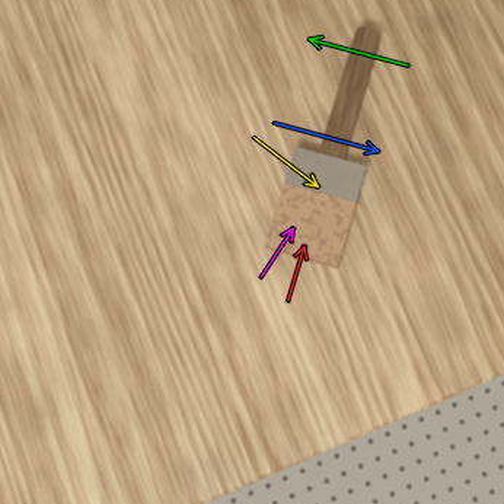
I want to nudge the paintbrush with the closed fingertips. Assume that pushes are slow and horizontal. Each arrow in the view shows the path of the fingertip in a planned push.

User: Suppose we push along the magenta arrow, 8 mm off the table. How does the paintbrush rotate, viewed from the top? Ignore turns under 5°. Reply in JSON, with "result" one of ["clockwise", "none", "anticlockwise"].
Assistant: {"result": "none"}
